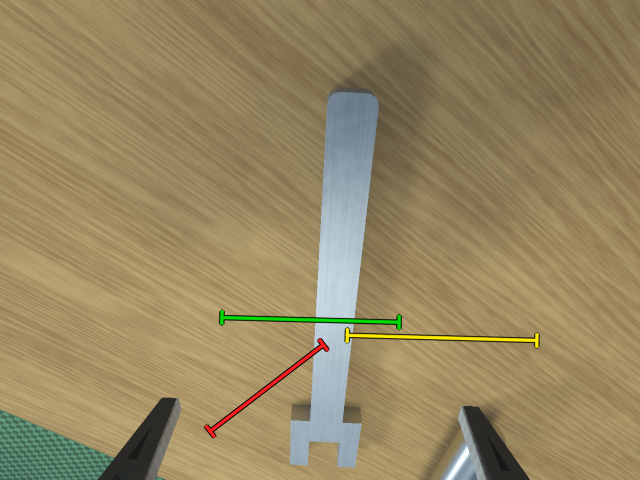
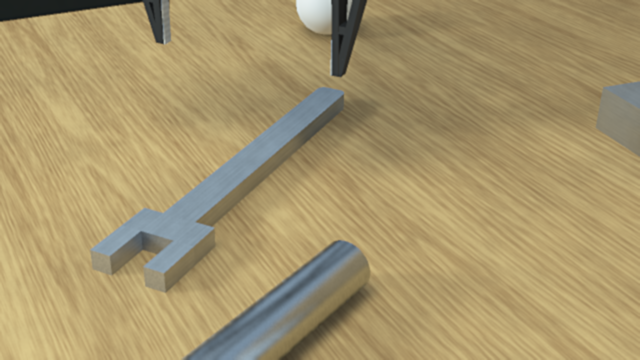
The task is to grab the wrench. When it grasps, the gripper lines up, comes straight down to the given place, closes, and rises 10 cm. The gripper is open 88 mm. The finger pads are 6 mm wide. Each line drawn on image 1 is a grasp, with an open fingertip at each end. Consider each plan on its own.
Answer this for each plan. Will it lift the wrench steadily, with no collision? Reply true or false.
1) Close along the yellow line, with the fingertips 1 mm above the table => false
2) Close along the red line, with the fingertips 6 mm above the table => false
